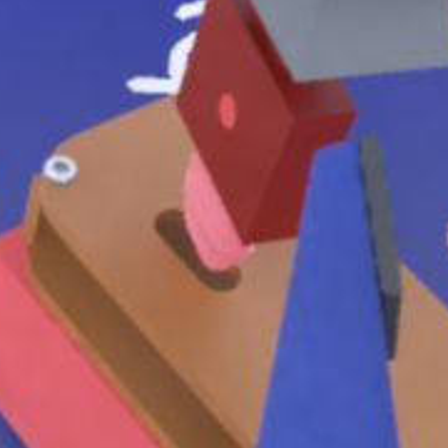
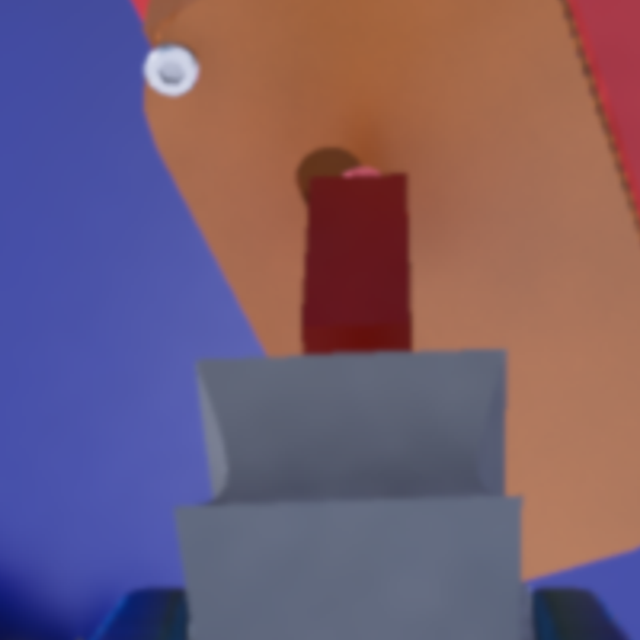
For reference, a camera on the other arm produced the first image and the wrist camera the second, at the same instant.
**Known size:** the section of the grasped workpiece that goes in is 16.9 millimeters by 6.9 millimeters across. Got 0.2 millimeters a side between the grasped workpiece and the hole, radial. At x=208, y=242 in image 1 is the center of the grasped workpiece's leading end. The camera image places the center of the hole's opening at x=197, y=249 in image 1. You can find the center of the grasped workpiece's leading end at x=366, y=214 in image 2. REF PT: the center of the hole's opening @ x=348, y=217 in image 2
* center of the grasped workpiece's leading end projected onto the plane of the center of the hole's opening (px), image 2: x=366, y=211

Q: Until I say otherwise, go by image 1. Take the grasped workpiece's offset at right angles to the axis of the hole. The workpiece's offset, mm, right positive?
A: 1.1 mm

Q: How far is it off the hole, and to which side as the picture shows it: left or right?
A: 1.1 mm to the right

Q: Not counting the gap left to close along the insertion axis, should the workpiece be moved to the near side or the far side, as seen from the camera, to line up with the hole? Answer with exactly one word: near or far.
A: near

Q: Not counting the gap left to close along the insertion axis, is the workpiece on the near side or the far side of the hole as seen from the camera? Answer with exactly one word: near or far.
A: far
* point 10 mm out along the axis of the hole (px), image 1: x=213, y=207
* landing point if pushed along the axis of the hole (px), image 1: x=207, y=244

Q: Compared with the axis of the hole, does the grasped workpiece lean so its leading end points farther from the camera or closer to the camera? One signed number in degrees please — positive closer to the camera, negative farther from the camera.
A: -0.1

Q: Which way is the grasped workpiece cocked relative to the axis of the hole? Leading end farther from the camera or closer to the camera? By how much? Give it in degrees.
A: 0.1° farther
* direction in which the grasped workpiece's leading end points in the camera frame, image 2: [0.01, -0.65, 0.76]

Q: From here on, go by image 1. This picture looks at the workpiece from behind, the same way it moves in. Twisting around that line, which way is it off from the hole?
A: Clockwise.

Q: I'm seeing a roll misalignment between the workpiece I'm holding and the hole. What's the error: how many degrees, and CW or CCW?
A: 19.1° CW
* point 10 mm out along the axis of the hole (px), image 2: x=348, y=267
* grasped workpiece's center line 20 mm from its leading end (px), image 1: x=241, y=153
